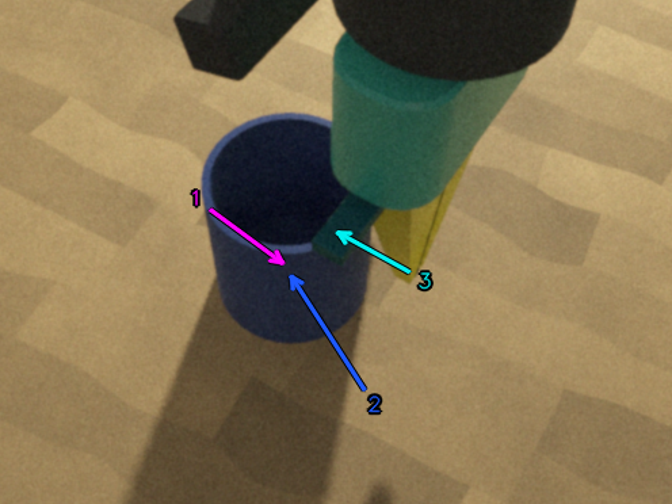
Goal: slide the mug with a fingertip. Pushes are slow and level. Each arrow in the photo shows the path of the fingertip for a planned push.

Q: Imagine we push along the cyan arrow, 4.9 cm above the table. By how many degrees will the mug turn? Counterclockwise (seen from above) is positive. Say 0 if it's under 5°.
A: 0
